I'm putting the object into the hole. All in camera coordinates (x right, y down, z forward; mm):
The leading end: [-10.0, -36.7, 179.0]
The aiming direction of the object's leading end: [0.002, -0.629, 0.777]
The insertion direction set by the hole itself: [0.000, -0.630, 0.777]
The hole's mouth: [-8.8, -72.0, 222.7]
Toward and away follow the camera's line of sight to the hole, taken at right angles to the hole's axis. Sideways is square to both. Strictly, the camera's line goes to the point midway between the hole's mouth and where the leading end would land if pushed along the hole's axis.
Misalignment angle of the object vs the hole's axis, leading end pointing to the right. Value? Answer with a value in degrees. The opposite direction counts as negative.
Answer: 0

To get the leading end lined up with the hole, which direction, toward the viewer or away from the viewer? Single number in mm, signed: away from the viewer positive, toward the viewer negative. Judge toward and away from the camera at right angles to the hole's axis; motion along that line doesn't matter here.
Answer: 0.1

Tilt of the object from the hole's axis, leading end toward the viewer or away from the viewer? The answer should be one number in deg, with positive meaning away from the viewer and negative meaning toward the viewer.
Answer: 0

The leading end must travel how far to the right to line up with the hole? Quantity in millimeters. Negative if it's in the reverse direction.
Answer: 1.2
